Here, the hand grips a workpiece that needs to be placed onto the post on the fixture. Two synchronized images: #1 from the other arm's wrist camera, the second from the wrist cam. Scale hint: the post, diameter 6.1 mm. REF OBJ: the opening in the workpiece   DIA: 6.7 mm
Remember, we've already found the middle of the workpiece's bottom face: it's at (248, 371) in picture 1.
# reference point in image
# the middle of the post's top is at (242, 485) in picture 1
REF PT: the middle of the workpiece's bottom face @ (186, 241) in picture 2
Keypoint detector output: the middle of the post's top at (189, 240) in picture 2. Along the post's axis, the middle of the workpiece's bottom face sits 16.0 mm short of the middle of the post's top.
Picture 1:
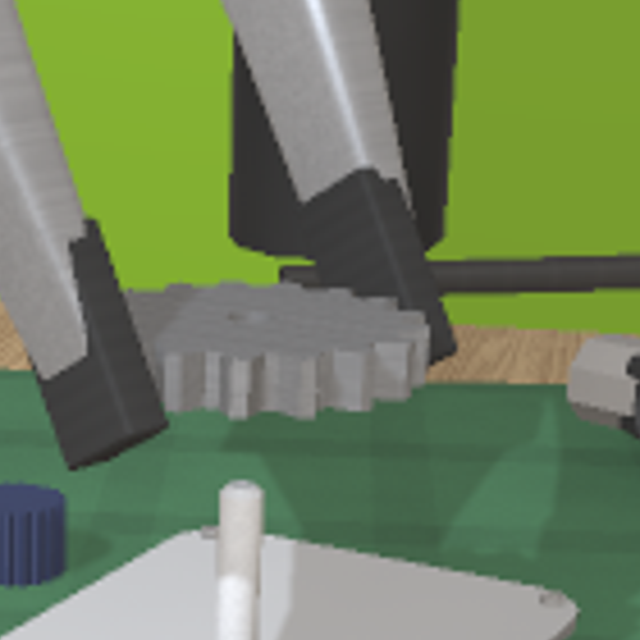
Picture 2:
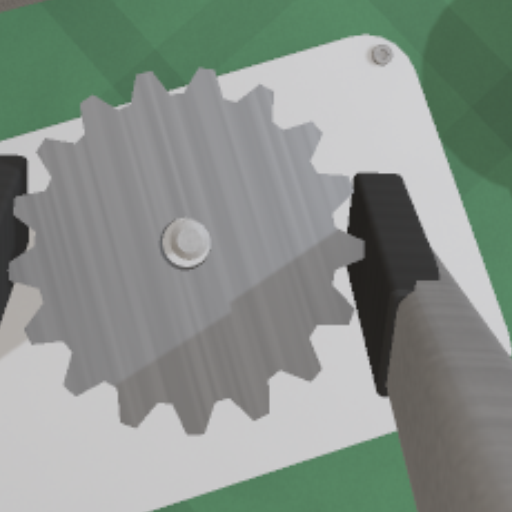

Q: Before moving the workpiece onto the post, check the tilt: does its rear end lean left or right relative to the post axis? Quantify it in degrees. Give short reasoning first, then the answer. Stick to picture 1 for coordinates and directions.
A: Leading end at (248, 371)
10 mm back along its center line: (252, 297)
If it were straight, that would be at (251, 297)
The difference has a component of 0.8 px right
At about 7.61 px/mm, that's 0.8 / 7.61 = 0.1 mm
Its rear end leans asin(0.1 / 10) = 1° that way, so its leading end points left
=> right, 1°
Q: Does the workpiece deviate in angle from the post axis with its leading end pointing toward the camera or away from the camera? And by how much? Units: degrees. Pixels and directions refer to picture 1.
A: toward, 1°
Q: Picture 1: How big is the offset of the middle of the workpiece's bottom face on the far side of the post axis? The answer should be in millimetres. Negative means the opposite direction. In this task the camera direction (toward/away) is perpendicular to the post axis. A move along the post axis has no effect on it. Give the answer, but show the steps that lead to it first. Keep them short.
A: Leading end at (248, 371), post at (242, 485)
Gap along the axis ≈ 16.0 mm
Pushed straight on, it lands at (244, 485)
Its miss has a component of 0.3 px toward the camera
Scale that way ≈ 2.26 px/mm
Offset = 0.3 / 2.26 = 0.1 mm
=> -0.1
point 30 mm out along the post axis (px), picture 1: (251, 267)
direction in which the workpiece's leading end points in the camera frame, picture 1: [0.00, 0.91, 0.40]
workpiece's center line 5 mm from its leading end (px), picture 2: (185, 243)
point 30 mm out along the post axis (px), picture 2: (185, 247)
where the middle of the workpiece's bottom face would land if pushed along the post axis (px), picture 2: (188, 238)
